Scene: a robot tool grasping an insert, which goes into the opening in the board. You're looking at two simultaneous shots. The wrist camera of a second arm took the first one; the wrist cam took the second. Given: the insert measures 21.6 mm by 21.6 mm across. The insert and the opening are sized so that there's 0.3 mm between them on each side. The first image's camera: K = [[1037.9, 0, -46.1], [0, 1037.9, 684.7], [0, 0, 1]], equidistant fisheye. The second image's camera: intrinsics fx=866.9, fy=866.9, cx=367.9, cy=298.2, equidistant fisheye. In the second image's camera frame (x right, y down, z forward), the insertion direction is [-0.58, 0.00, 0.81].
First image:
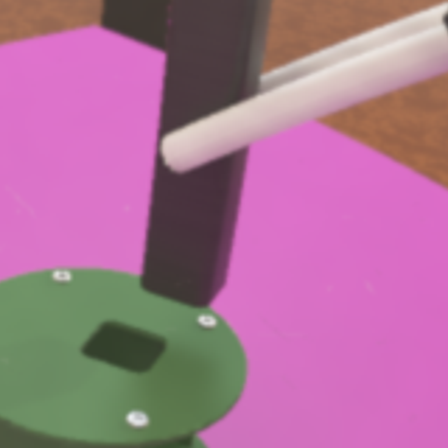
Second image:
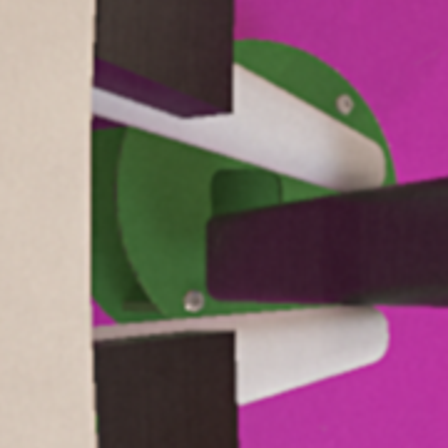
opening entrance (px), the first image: (124, 345)
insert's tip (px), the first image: (183, 284)
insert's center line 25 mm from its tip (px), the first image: (194, 210)
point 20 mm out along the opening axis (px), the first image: (131, 289)
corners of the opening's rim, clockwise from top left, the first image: (105, 317), (172, 339), (145, 376), (74, 353)
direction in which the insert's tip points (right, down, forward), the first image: [0.01, 0.59, 0.81]
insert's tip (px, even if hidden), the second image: (243, 257)
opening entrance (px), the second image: (247, 208)
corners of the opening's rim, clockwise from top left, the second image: (210, 167), (281, 170), (283, 249), (211, 249)
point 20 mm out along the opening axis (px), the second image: (284, 202)
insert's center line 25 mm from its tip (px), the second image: (294, 254)
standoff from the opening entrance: 0.0181 m
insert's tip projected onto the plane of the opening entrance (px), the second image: (212, 260)
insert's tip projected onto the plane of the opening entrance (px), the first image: (176, 334)
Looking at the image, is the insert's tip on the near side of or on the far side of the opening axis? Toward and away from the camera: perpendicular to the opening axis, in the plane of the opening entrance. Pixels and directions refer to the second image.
near side
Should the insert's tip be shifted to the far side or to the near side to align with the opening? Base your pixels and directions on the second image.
far side
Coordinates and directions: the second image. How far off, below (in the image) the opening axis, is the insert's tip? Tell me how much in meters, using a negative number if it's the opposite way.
+0.0125
